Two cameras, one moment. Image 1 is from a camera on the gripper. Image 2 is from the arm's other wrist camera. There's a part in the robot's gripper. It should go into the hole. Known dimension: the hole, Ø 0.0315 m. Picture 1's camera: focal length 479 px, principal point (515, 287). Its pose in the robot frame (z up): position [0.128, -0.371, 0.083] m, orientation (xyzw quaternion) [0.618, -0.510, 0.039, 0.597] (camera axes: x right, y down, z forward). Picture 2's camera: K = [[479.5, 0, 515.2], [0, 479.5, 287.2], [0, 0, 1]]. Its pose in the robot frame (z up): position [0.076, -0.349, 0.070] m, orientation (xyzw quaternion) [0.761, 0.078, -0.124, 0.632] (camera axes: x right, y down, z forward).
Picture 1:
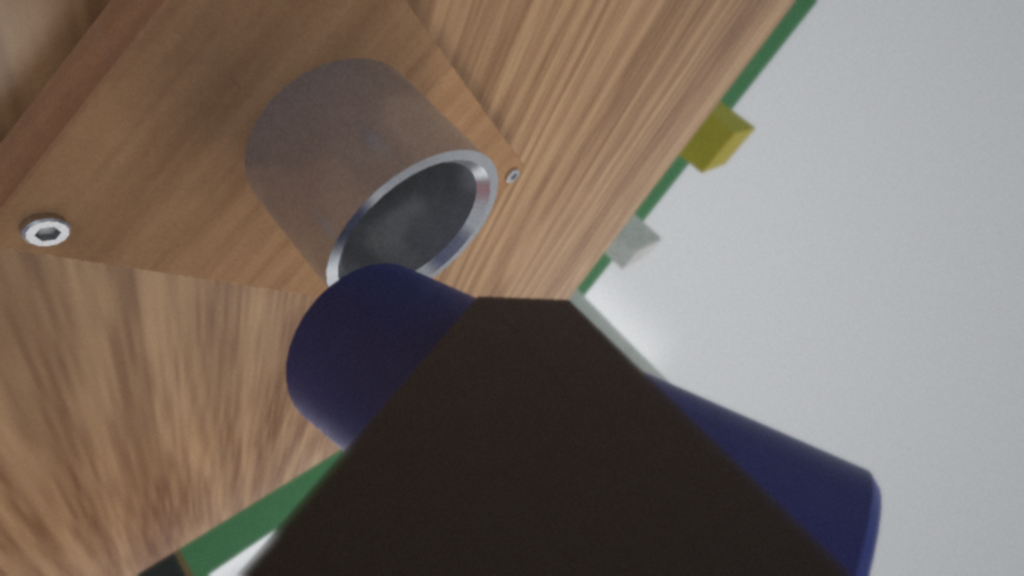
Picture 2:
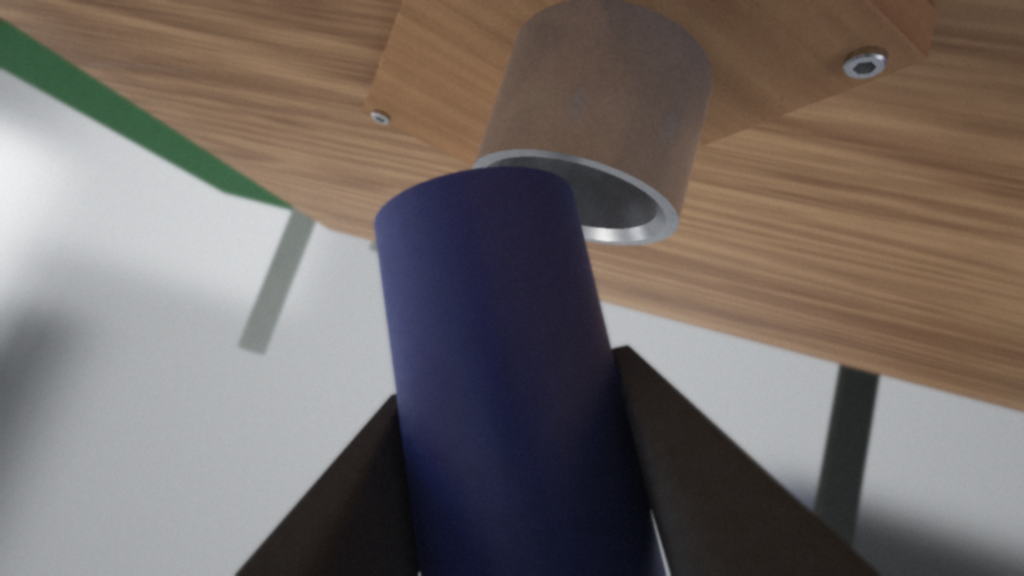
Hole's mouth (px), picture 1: (420, 235)
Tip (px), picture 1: (371, 346)
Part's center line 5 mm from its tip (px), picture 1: (388, 357)
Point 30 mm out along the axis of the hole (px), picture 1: (522, 347)
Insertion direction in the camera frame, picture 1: [-0.66, -0.70, 0.28]
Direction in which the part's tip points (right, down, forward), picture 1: [-0.78, -0.31, 0.55]
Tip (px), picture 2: (476, 217)
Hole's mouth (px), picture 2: (571, 205)
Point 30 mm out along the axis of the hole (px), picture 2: (526, 357)
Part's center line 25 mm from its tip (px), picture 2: (506, 375)
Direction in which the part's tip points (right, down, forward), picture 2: [-0.19, -0.95, 0.24]
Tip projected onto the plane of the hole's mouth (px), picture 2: (498, 150)
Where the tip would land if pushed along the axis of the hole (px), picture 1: (334, 300)
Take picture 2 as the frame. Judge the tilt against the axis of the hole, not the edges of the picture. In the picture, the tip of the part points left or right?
left
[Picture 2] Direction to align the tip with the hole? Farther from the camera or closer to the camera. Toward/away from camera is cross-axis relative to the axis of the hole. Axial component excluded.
Farther
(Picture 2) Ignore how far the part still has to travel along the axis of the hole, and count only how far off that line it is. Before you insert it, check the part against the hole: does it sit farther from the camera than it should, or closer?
Closer
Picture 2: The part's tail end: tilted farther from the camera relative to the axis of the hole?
No
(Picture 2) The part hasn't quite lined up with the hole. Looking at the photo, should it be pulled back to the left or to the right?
It should be pulled back to the right.
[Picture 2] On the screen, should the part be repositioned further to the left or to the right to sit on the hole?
It should be repositioned further to the right.
